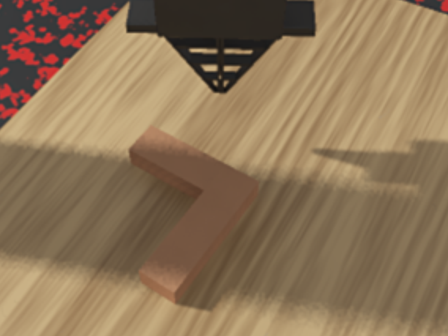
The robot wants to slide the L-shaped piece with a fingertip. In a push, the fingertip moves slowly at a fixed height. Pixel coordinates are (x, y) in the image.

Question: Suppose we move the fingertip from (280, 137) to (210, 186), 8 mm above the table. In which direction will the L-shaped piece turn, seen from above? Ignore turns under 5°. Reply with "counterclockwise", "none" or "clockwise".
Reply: none
